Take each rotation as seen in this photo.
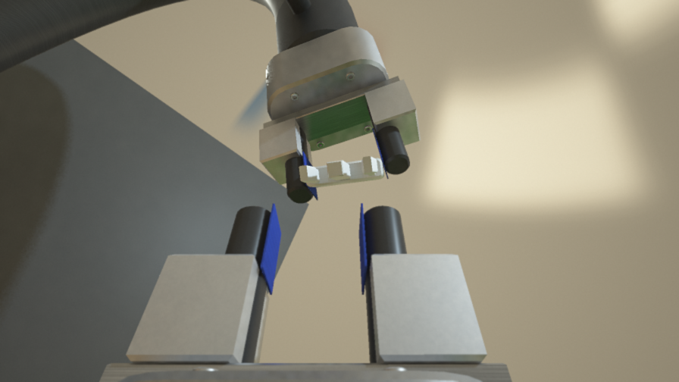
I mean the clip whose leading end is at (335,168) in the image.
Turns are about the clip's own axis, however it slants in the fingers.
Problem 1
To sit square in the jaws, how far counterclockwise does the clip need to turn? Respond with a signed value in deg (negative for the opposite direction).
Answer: 9.6
